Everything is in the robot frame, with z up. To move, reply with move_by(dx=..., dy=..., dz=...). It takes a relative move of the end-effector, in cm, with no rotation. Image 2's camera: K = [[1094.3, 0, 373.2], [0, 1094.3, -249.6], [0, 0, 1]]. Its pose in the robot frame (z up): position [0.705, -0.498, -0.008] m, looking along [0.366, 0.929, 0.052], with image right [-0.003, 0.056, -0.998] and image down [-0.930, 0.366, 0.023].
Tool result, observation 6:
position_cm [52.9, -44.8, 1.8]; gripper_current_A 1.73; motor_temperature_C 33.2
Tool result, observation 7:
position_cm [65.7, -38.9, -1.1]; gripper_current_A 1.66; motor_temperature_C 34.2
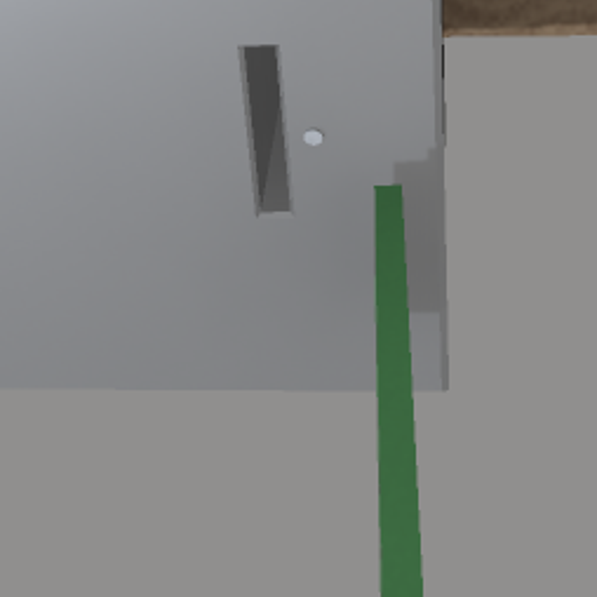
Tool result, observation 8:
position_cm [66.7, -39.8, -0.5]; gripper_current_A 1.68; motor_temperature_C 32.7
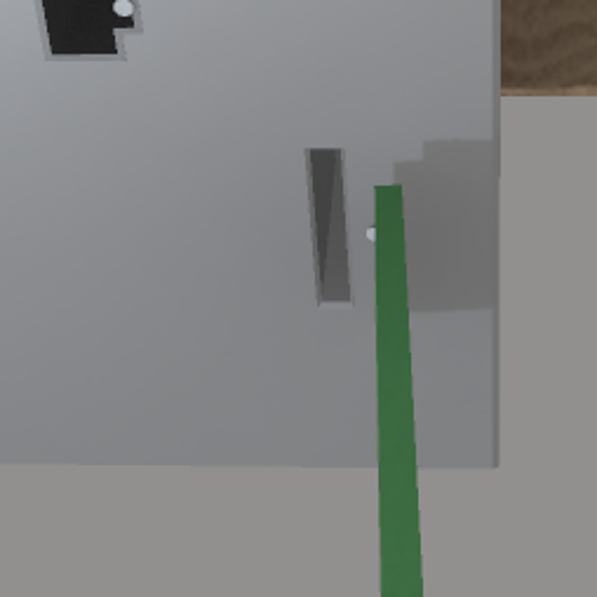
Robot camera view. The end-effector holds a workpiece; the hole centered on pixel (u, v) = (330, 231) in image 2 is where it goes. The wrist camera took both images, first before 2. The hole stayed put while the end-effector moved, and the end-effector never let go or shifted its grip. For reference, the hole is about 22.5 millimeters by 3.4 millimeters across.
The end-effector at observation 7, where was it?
[65.7, -38.9, -1.1]

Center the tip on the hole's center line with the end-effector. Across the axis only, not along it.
move_by(dx=0.1, dy=-0.1, dz=0.6)
